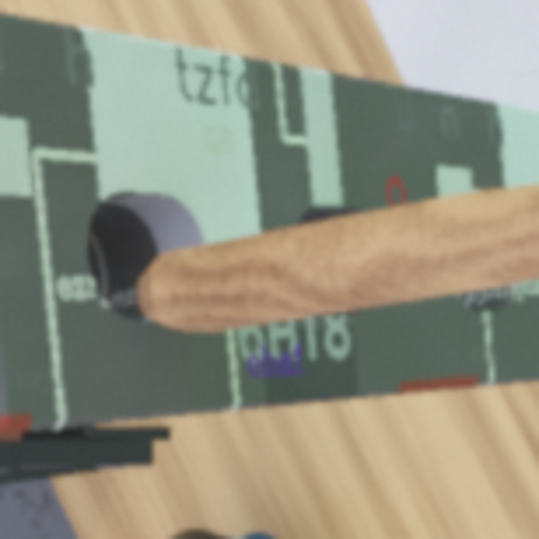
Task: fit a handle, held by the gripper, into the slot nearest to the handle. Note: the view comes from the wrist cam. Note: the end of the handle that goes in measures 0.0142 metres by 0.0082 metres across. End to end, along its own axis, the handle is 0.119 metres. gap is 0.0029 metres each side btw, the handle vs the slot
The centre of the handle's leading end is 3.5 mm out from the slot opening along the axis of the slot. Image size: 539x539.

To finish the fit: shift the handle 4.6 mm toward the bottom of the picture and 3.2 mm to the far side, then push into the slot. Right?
Not yet. That move goes the wrong way. Swing the handle's back end 3° to the near side, pivoting on its leading end. Twist it 3° counterclockwise, as seen from its back end. Move the handle 4.6 mm toward the top of the picture and 3.2 mm to the far side. Then push it straight in.
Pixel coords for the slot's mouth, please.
(150, 255)
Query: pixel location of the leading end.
(162, 297)
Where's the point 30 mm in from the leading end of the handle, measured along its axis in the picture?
(406, 254)
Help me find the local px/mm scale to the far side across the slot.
6.0
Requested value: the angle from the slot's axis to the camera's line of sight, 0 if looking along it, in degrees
49°
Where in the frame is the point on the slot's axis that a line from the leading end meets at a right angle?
(174, 251)
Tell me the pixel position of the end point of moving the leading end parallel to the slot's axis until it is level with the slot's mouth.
(138, 301)
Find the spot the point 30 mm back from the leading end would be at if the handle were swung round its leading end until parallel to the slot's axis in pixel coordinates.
(397, 262)
